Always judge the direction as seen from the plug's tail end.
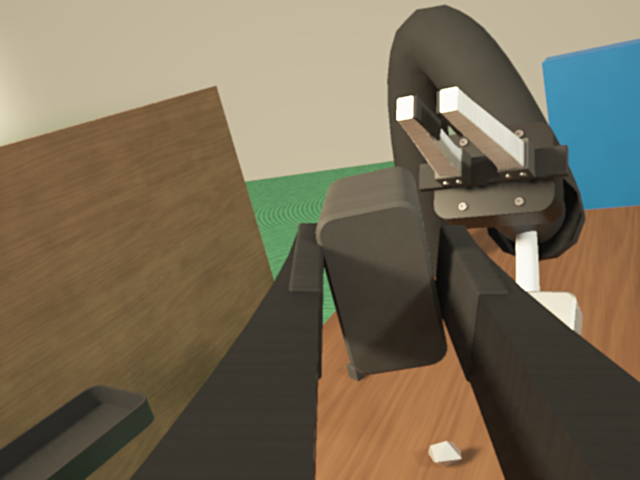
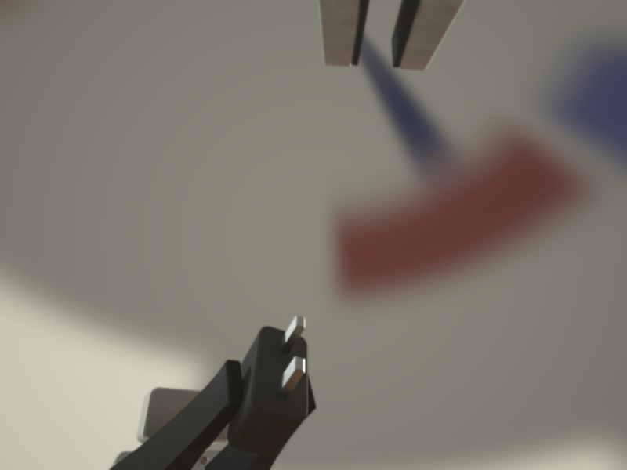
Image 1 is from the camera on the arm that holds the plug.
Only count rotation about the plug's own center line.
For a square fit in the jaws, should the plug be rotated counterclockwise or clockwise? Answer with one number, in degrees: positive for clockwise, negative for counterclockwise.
14.8
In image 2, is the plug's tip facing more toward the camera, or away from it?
Toward
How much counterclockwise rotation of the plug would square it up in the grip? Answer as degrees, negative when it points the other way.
-14.8
